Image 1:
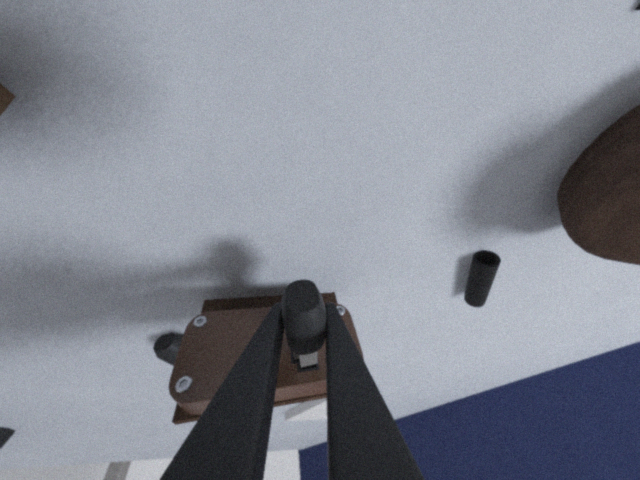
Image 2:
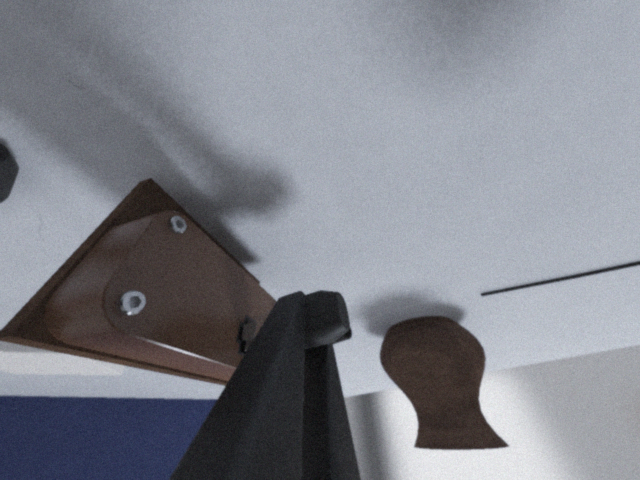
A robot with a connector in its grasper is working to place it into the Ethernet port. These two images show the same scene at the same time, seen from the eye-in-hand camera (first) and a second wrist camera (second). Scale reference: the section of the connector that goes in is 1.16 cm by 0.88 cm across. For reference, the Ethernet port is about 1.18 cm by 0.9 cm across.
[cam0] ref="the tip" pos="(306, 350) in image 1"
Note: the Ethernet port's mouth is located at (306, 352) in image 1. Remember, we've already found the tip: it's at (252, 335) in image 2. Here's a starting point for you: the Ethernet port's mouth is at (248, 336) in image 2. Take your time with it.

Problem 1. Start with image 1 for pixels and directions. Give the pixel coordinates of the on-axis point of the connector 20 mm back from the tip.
(304, 324)
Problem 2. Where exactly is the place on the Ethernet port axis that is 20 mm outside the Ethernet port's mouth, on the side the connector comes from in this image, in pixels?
(312, 328)
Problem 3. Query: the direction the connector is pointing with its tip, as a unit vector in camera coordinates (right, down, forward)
[0.00, 0.79, 0.62]
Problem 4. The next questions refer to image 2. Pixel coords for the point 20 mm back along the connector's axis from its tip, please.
(298, 322)
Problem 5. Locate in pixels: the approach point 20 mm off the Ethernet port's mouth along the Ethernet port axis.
(297, 329)
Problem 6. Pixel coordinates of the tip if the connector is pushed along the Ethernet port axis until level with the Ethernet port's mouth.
(248, 336)
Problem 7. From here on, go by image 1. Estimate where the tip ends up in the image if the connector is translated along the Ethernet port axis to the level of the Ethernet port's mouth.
(306, 352)
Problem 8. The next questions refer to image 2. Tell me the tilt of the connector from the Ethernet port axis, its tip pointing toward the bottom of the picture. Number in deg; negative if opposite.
5.5
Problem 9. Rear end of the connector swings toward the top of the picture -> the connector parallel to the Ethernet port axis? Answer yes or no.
no
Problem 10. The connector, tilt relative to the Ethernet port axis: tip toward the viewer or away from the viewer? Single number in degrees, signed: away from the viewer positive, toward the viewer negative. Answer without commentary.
6.8
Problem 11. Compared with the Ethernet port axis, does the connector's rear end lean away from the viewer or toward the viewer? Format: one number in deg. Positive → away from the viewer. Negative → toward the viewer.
-6.8
